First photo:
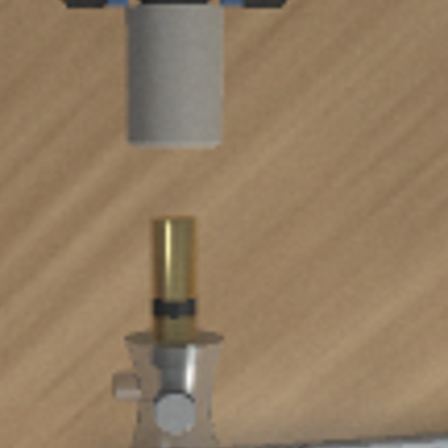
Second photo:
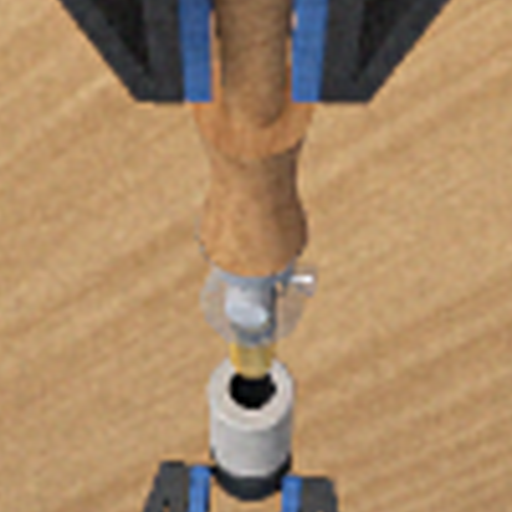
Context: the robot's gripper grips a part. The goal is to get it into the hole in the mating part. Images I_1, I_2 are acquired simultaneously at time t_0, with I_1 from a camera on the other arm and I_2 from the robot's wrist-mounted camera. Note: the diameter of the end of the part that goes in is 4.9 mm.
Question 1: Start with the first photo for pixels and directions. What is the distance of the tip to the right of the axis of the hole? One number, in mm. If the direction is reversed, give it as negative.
-0.1

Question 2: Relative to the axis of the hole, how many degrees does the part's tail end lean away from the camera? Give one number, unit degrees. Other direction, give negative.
0

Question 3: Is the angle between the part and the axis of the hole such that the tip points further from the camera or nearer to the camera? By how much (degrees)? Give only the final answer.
0°
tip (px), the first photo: (174, 217)
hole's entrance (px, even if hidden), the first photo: (174, 145)
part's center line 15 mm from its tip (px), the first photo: (174, 355)
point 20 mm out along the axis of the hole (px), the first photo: (174, 332)
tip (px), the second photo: (252, 358)
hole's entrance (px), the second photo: (251, 388)
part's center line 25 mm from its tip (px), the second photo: (252, 239)
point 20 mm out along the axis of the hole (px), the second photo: (252, 303)
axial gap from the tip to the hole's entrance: 7.6 mm
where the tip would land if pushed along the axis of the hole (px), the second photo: (252, 388)
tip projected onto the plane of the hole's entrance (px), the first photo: (174, 145)
